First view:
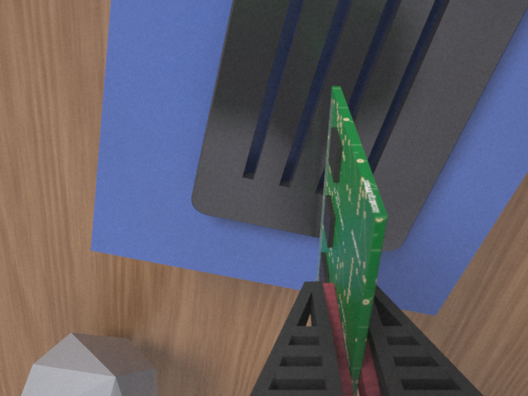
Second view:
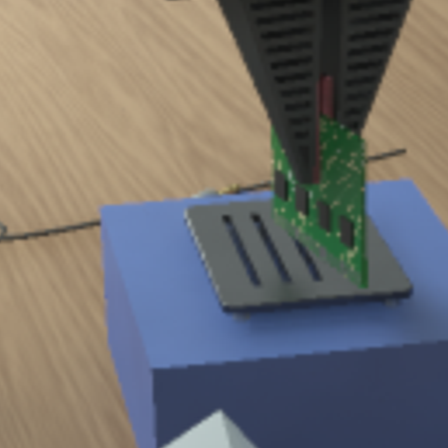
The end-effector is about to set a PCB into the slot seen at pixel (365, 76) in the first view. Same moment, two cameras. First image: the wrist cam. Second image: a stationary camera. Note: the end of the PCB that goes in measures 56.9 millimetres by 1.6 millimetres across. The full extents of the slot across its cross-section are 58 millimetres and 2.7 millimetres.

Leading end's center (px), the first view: (325, 211)
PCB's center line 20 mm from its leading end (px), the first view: (337, 274)
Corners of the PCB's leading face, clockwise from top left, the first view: (331, 90), (339, 90), (320, 302), (314, 302)
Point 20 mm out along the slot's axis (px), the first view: (386, 117)
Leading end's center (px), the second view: (318, 254)
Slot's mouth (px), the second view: (299, 244)
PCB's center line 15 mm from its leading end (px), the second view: (317, 203)
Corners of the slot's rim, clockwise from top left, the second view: (277, 211), (286, 210), (323, 280), (314, 281)
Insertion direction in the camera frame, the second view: [0.04, 0.91, 0.41]
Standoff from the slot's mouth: 8 mm
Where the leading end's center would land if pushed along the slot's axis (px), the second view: (319, 279)
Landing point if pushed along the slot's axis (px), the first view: (321, 192)

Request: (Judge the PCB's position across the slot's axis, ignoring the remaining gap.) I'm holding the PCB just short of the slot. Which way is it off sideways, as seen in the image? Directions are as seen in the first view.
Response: Left.

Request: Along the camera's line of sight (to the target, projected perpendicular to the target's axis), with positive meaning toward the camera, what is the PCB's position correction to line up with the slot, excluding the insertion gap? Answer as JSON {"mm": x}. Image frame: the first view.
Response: {"mm": 24}

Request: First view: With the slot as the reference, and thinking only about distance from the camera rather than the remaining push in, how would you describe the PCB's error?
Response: Further from the camera than the target

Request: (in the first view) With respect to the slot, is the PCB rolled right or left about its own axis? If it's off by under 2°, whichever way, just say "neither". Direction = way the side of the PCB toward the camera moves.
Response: Left

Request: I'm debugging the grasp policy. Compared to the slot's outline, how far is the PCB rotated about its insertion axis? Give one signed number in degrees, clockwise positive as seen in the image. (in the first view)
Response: -14°

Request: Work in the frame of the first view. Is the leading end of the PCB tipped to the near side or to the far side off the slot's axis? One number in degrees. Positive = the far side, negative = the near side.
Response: 0
